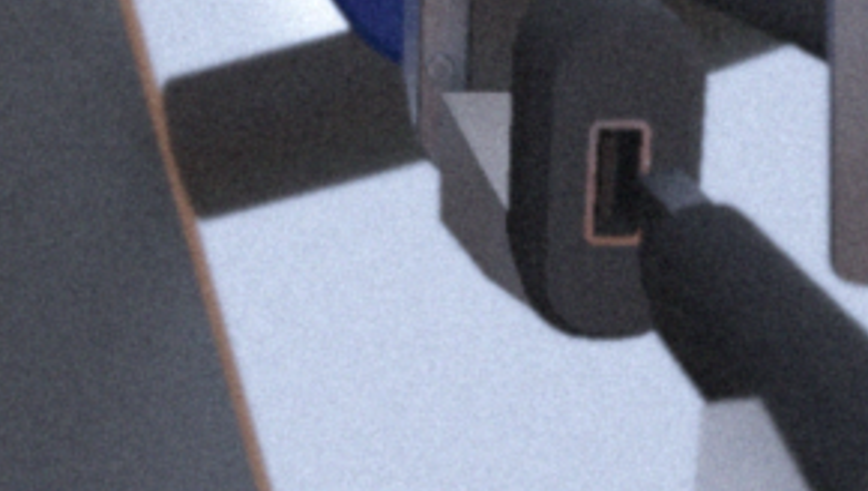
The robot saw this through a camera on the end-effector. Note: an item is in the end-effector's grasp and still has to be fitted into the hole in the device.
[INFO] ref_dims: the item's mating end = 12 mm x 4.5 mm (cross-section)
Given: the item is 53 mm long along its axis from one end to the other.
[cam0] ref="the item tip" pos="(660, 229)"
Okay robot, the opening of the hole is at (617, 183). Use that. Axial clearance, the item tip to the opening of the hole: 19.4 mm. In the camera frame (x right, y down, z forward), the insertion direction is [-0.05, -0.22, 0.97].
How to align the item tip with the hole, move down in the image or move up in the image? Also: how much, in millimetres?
Down, 2.3 mm
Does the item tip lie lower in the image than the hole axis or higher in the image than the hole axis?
Higher
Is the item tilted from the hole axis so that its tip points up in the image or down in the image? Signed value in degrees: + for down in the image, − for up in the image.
0
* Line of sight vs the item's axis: 28°
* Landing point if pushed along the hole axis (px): (618, 163)
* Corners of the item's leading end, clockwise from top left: (635, 172), (681, 166), (685, 284), (640, 290)
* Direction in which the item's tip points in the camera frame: [-0.13, -0.21, 0.97]
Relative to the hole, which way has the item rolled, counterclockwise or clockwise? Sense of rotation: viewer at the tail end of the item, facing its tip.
Counterclockwise
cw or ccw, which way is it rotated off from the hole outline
ccw
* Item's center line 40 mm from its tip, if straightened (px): (794, 439)
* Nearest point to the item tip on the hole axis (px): (659, 251)
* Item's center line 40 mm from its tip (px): (838, 435)
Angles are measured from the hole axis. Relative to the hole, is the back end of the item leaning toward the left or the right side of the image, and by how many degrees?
Toward the right side, 5 degrees
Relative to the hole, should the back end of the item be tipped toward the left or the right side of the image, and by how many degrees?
Toward the left side, 5 degrees
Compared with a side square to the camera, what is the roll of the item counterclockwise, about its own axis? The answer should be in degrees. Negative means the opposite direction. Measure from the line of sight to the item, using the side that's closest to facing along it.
-36
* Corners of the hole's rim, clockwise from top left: (596, 127), (643, 127), (637, 237), (591, 237)
